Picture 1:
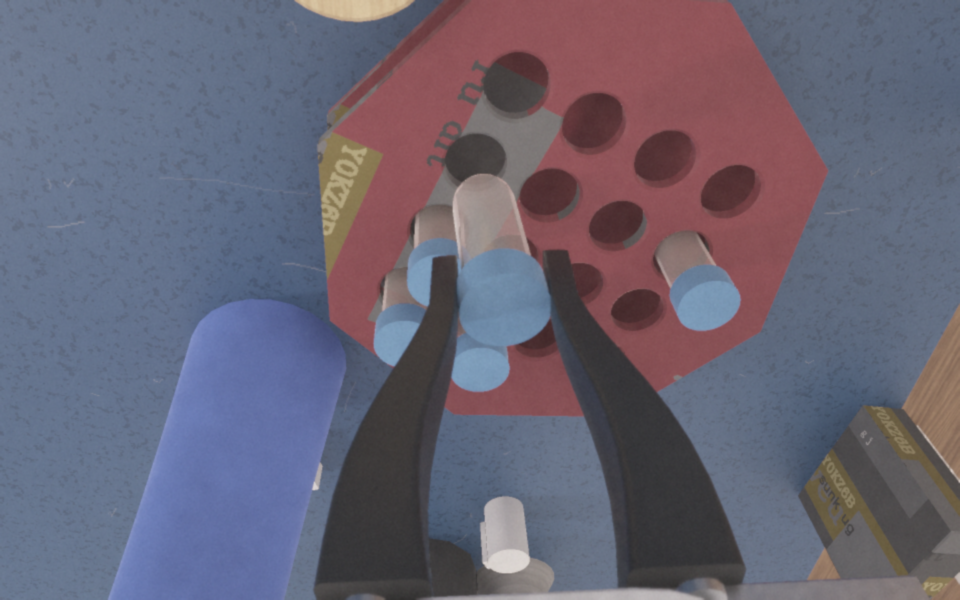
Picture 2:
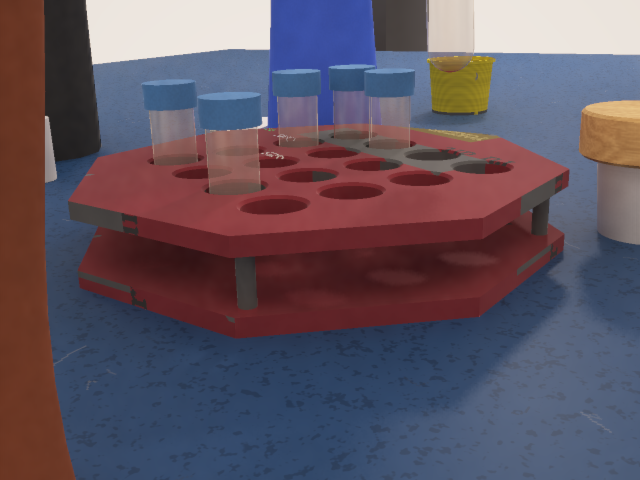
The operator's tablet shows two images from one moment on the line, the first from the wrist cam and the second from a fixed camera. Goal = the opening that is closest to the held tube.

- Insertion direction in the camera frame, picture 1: [-0.05, -0.60, 0.79]
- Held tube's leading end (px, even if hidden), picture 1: (480, 190)
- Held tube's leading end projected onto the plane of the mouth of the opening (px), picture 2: (449, 156)
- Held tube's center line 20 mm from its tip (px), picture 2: (450, 8)
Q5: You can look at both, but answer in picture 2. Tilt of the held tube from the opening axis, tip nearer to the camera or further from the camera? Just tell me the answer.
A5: Further
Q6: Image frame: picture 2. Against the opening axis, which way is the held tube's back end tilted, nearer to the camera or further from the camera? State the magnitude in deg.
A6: Nearer, 2 degrees
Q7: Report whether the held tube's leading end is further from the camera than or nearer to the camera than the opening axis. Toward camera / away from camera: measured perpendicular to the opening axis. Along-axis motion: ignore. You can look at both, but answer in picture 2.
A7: Nearer
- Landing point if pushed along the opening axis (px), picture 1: (475, 144)
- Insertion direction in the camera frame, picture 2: [0.03, 0.95, 0.31]
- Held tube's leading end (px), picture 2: (451, 71)
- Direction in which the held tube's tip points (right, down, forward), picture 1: [-0.10, -0.63, 0.77]
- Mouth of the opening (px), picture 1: (475, 164)
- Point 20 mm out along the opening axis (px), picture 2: (433, 95)
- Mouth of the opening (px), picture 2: (432, 154)
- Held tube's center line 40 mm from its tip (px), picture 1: (501, 288)
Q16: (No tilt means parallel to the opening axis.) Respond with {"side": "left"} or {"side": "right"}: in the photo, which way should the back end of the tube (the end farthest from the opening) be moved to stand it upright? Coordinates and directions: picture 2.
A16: {"side": "right"}
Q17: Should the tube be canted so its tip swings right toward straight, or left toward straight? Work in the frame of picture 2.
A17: Left
